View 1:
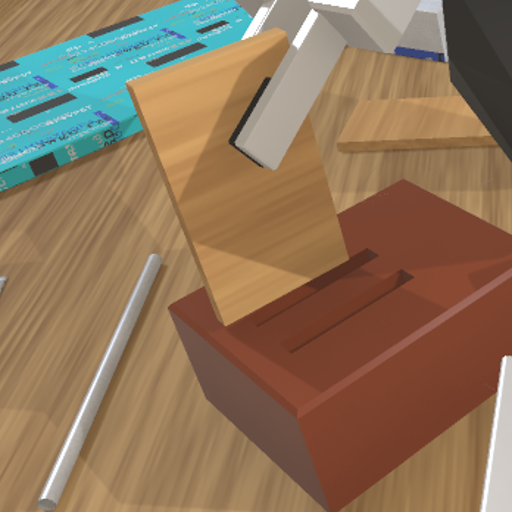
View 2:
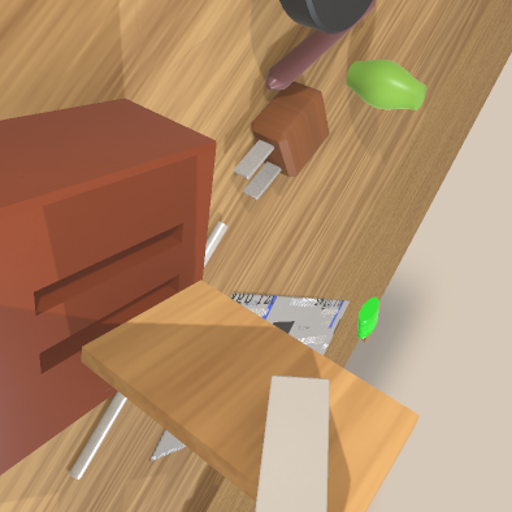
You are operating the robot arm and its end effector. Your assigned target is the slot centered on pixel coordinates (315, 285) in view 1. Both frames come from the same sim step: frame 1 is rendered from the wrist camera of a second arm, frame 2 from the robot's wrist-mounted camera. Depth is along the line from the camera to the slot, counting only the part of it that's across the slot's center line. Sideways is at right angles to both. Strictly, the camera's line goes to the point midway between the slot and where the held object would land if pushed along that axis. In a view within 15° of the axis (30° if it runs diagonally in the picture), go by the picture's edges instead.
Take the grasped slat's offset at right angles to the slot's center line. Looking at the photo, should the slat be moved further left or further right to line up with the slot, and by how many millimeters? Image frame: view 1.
Further right, 6.7 mm

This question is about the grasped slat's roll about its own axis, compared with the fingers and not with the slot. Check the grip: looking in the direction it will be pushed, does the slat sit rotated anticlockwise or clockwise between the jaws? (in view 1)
It sits rotated clockwise between the jaws.

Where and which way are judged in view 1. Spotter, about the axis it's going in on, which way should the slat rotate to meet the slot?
Counterclockwise

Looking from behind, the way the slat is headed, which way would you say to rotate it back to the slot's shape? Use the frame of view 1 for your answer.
Counterclockwise.

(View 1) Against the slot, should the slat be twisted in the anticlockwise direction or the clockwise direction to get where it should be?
anticlockwise
